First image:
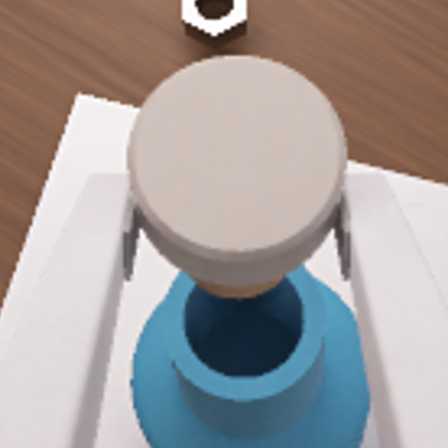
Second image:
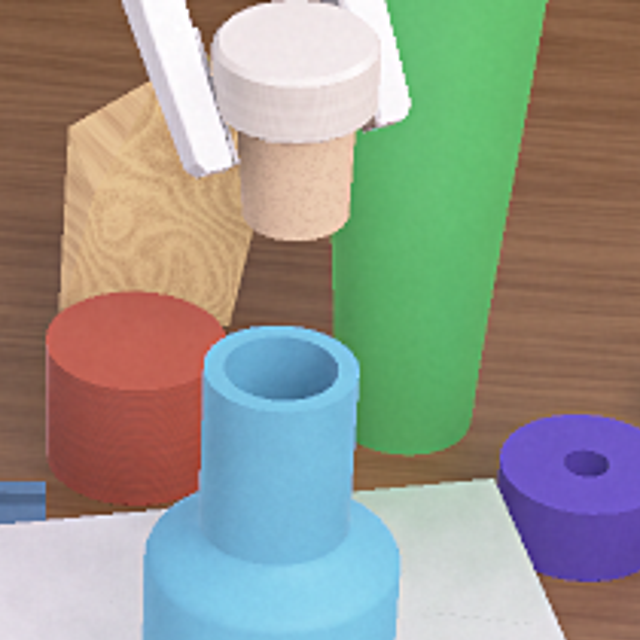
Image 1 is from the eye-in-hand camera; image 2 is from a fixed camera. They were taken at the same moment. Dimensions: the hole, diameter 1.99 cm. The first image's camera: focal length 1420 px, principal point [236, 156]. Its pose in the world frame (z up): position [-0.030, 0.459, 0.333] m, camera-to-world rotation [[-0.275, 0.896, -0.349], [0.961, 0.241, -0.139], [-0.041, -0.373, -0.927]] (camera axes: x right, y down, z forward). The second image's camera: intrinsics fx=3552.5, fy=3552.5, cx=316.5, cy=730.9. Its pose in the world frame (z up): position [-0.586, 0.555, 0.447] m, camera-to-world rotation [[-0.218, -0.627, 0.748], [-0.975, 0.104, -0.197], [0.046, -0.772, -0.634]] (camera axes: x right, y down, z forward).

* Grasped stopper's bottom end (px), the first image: [236, 238]
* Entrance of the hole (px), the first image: [243, 318]
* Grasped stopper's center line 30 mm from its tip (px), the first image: [236, 159]
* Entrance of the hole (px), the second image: [281, 368]
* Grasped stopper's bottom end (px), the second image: [295, 211]
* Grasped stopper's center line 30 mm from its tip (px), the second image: [296, 51]
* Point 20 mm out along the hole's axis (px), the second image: [286, 268]
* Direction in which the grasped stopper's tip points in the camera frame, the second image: [-0.01, 0.76, 0.65]
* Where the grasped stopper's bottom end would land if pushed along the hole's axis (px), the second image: [287, 376]
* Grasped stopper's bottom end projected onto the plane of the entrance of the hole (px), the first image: [245, 302]
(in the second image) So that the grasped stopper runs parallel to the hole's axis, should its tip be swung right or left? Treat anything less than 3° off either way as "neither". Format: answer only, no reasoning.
neither
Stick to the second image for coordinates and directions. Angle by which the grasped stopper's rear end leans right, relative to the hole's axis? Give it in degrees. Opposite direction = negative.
-2
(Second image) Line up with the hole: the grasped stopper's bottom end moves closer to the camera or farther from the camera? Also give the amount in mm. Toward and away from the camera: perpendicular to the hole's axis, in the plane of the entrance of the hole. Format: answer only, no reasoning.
Farther, 2 mm
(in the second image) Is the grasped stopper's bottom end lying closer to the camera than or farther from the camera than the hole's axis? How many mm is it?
Closer, 2 mm
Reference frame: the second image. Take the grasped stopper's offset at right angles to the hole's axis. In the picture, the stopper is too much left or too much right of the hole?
Too much right
